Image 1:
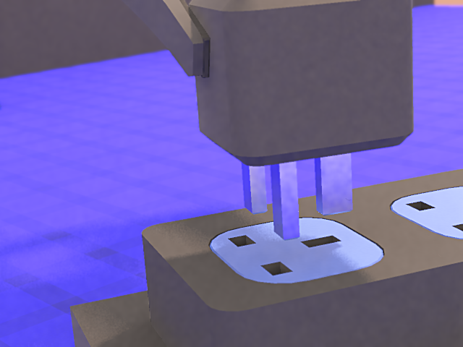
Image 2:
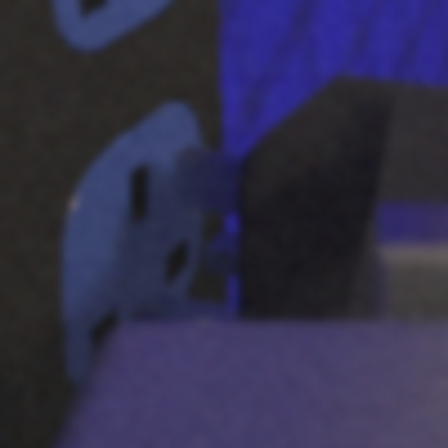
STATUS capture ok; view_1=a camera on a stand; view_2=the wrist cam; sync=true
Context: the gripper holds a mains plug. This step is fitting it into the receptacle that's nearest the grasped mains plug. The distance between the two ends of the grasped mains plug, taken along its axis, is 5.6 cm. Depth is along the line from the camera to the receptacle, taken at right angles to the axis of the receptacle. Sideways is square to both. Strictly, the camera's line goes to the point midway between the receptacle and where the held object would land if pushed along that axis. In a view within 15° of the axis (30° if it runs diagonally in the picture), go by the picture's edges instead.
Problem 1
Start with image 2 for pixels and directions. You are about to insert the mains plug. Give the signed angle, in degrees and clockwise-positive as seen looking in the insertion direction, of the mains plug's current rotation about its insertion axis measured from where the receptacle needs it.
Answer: +3°

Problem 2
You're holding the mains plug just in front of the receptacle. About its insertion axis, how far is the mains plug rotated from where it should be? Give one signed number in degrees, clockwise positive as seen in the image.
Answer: +3°

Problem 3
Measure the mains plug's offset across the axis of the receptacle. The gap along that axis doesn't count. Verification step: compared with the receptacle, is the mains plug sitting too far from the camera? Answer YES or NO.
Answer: NO

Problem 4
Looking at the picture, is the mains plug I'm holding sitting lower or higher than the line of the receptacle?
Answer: higher
